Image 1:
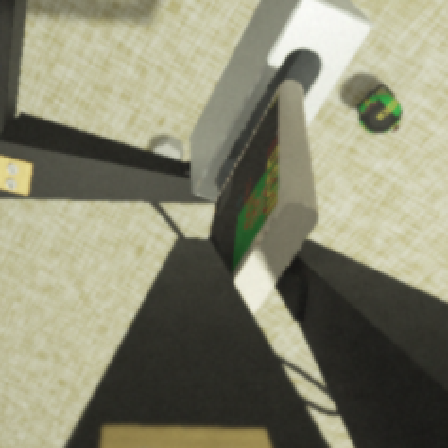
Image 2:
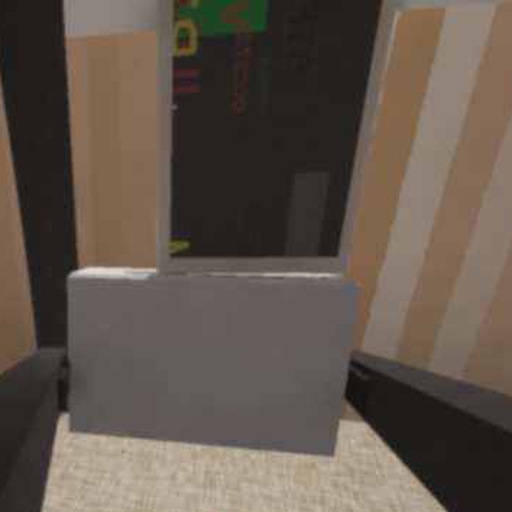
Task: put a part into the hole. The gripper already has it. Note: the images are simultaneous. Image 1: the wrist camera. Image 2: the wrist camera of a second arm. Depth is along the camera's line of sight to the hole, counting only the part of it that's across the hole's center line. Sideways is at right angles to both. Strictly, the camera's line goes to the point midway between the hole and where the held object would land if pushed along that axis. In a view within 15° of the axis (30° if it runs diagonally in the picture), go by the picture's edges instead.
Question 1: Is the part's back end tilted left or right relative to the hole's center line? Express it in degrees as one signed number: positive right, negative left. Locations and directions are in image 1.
-7
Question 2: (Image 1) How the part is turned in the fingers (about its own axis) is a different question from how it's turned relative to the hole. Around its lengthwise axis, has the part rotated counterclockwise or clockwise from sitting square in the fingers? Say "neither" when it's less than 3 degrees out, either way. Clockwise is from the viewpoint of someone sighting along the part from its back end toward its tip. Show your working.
Across its tip, its midline runs from (246, 144) to (266, 154)
Square in the fingers, that would run from (245, 148) to (267, 150)
So it's rolled about 21° clockwise
Answer: Clockwise
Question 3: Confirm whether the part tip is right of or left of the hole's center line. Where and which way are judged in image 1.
Left
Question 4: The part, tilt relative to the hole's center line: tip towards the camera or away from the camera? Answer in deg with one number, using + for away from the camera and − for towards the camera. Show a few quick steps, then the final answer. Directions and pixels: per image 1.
Tip at (256, 149)
50 mm back along its center line: (251, 205)
If it were straight, that would be at (274, 219)
The difference has a component of 18.2 px towards the camera
At about 2.56 px/mm, that's 18.2 / 2.56 = 7.1 mm
Its back end leans asin(7.1 / 50) = 8° that way, so its tip points away from the camera
Answer: 8
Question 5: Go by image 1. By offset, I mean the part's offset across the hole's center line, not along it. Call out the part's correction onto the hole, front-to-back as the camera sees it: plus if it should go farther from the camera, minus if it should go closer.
-6.8 mm
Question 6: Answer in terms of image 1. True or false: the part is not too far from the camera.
False
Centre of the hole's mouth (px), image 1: (265, 128)
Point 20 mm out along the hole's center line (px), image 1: (272, 152)
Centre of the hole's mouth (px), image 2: (220, 274)
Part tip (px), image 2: (248, 269)
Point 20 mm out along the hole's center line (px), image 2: (225, 210)
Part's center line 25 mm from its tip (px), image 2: (255, 188)
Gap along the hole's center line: 1.6 mm
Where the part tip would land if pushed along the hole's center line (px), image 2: (247, 274)
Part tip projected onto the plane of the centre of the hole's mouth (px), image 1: (256, 147)
